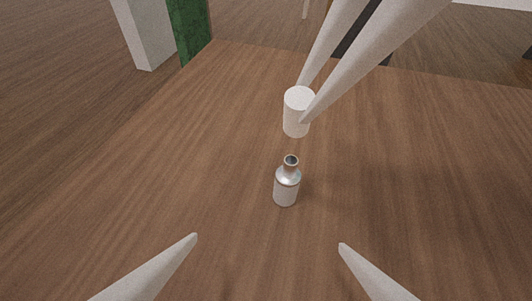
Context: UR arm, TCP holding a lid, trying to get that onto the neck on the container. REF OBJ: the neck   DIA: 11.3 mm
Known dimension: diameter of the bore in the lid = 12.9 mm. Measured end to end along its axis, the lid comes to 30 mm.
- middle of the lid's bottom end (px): [295, 127]
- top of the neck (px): [291, 159]
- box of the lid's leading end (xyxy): [282, 116, 308, 138]
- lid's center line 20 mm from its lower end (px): [298, 108]
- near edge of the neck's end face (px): [290, 165]
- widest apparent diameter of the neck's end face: 15 px
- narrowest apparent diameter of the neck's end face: 11 px
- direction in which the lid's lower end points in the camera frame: [0.04, 0.45, 0.89]
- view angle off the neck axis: 41 degrees
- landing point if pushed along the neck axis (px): [290, 156]
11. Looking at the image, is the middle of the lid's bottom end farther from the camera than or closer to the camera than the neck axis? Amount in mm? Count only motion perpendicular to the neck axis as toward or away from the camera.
3.7 mm farther
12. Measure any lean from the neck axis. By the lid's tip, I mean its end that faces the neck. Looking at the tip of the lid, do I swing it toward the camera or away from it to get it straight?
Toward
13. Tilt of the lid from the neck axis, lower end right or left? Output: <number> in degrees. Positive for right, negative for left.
2
